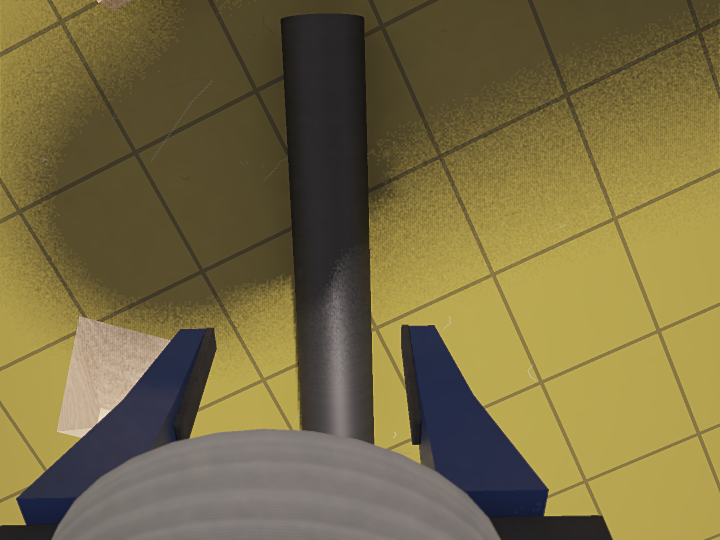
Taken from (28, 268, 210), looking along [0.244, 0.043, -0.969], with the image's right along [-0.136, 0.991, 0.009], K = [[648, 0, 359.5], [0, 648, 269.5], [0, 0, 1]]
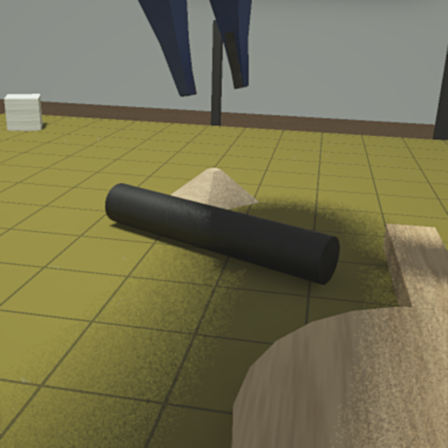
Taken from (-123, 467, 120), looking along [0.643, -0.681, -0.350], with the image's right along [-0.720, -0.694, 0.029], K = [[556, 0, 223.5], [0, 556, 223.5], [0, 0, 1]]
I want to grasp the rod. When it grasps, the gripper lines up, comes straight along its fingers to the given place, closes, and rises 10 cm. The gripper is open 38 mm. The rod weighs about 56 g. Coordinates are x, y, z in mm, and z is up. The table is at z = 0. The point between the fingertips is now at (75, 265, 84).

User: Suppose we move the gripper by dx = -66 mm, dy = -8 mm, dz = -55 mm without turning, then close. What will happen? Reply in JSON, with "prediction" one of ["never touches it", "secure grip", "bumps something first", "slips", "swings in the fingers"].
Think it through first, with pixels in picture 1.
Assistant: Open fingertips: (249, 23) and (394, 21)
Their height above the table: 29 mm
Way in: clear.
Between the pads: nothing. They close 5 mm short of it.
Answer: {"prediction": "never touches it"}
